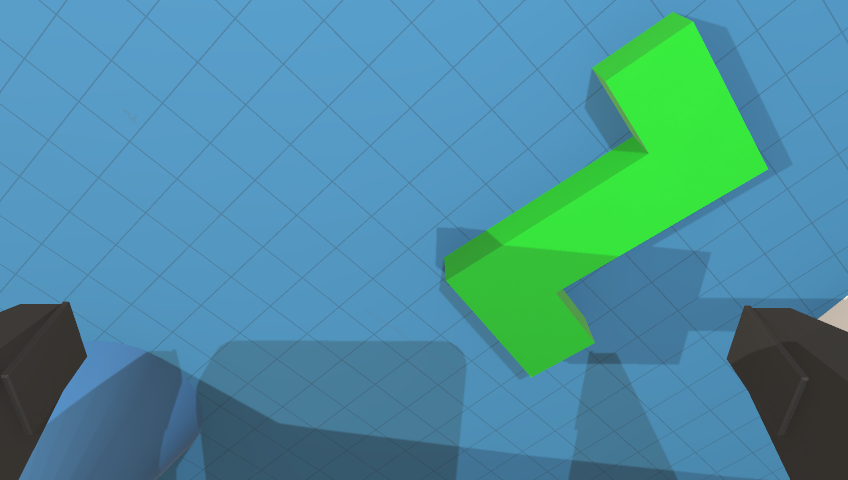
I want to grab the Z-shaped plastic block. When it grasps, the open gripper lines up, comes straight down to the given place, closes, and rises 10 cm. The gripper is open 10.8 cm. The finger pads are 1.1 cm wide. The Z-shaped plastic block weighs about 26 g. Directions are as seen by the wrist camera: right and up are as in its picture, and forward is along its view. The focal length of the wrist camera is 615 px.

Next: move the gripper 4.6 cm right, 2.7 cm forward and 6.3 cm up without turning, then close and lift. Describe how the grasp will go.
It slips out as the fingers close.
